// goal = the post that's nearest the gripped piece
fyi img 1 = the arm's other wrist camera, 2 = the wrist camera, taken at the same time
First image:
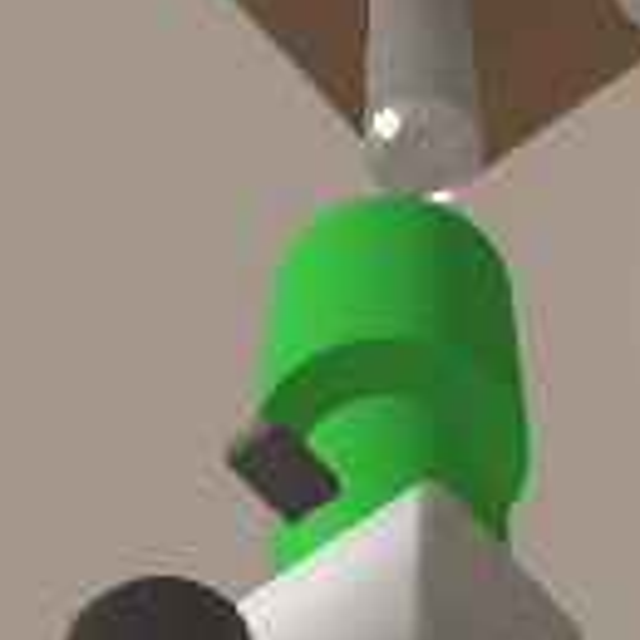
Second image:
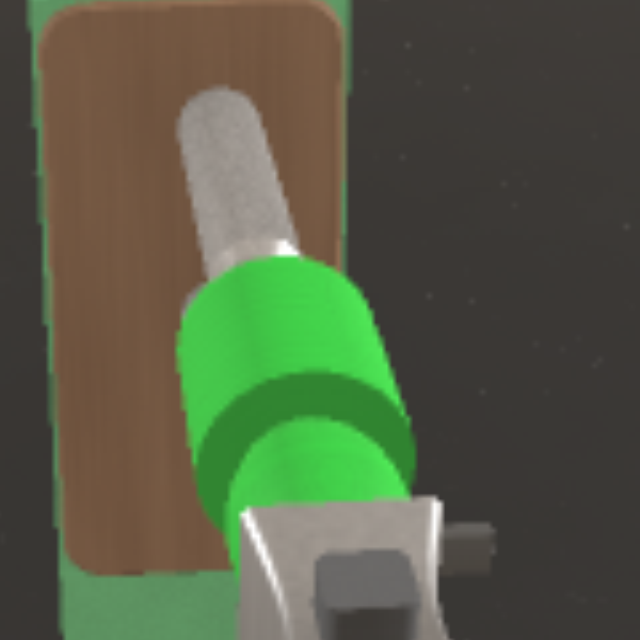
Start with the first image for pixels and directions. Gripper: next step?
Shift the gripped piece 3.1 mm to the right and 3.4 mm toward the viewer. Then guide it straight on.
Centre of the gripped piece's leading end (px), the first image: (390, 301)
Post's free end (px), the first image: (424, 158)
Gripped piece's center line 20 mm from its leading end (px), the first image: (390, 431)
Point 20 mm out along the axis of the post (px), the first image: (427, 254)
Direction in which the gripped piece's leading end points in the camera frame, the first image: [0.00, -0.68, 0.73]
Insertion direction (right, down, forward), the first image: [0.00, -0.68, 0.73]
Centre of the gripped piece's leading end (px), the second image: (276, 344)
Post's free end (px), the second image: (259, 287)
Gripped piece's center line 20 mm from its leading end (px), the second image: (301, 448)
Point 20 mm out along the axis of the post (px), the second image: (280, 374)
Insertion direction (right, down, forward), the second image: [0.01, -0.46, 0.89]
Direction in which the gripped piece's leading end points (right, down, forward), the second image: [0.01, -0.46, 0.89]
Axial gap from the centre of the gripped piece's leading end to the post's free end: 21.9 mm
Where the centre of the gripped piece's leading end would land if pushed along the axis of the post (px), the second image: (252, 251)
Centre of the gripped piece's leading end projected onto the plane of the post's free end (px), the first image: (390, 191)
